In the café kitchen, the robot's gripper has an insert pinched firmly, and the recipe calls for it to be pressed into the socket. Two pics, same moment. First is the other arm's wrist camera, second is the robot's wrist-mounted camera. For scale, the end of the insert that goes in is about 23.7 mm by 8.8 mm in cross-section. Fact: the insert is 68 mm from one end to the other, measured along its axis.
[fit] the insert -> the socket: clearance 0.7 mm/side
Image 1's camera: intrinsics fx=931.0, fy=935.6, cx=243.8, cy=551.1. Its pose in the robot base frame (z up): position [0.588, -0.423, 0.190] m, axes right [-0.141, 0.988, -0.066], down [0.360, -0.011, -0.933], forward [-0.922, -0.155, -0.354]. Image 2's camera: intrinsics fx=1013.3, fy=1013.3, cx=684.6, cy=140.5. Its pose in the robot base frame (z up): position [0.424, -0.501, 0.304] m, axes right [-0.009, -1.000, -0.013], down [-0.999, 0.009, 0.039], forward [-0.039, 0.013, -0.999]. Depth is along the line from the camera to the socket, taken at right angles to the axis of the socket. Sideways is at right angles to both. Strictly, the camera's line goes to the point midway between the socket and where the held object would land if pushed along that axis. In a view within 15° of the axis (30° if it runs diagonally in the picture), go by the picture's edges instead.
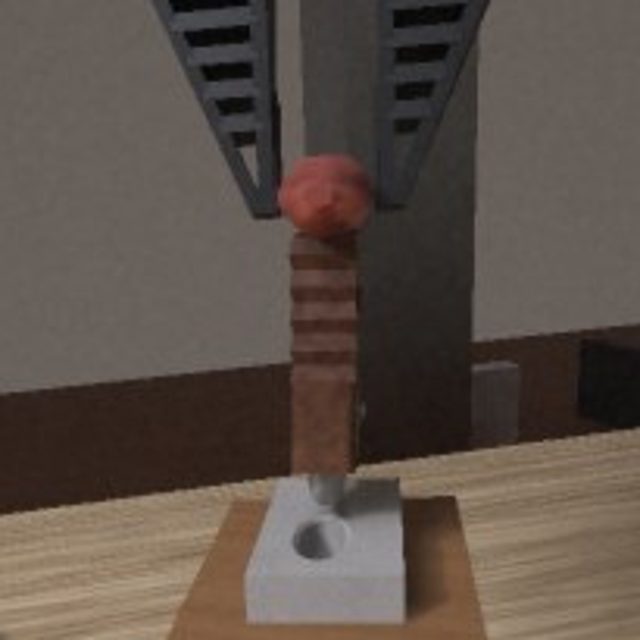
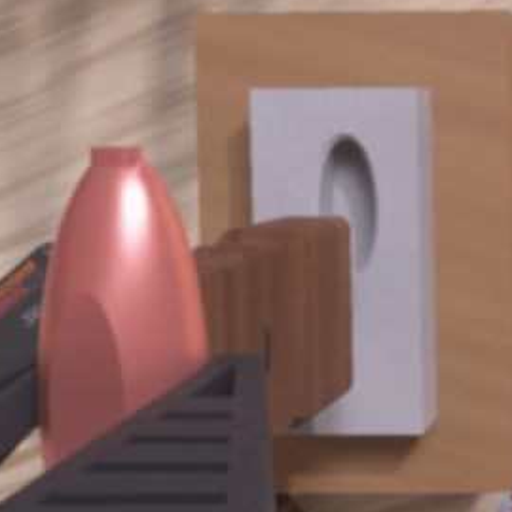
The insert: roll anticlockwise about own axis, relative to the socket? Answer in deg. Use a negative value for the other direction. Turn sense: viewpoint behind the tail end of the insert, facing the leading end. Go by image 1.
0
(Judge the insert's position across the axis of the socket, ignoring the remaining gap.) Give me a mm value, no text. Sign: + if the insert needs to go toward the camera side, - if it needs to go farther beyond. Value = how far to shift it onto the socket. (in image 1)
14.8
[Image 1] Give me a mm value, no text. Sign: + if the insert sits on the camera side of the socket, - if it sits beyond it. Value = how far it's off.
-14.8
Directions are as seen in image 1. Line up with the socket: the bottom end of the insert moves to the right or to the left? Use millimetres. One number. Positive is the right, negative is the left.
-1.5
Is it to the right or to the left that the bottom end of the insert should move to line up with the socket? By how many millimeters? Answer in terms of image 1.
Left, 1.5 mm
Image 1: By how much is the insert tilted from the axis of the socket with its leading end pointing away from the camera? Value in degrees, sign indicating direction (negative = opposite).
1
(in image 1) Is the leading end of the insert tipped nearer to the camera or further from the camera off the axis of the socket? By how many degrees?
Further, 1 deg
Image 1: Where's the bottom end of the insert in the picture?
[327, 491]
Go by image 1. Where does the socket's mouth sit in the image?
[321, 535]
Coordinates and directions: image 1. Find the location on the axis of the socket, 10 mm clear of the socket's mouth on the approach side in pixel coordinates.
[320, 489]
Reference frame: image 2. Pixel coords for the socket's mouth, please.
[344, 208]
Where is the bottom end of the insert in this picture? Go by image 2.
[334, 296]
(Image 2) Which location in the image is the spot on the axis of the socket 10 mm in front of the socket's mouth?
[324, 214]
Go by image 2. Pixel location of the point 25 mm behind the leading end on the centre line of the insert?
[268, 326]
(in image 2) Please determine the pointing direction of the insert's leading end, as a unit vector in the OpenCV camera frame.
[0.05, -0.03, 1.00]
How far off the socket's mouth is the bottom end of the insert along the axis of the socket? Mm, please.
5.0 mm
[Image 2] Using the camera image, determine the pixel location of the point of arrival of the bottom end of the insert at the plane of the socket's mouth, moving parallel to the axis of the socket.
[344, 290]
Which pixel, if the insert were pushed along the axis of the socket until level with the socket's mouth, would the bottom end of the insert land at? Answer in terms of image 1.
[328, 512]
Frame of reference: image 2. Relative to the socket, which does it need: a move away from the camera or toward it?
toward
